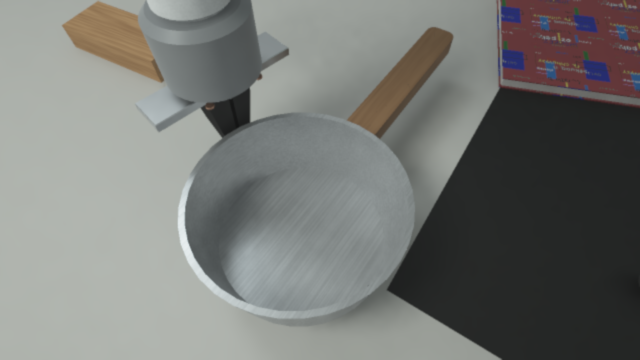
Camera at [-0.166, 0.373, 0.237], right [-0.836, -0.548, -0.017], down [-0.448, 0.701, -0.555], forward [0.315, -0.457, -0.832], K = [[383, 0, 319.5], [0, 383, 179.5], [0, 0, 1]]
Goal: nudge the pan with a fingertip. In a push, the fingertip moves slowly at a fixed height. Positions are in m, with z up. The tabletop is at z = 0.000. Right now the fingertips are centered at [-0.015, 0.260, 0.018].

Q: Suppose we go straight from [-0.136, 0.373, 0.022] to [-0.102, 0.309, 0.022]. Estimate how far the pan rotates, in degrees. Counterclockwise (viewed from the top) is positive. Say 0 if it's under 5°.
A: 0
